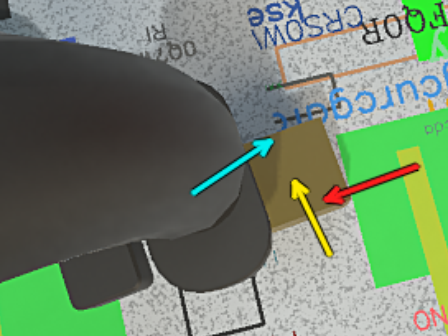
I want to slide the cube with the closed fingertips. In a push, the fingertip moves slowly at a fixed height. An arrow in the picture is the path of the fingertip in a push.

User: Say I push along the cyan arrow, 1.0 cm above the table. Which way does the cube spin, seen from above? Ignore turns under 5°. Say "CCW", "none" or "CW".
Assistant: CW
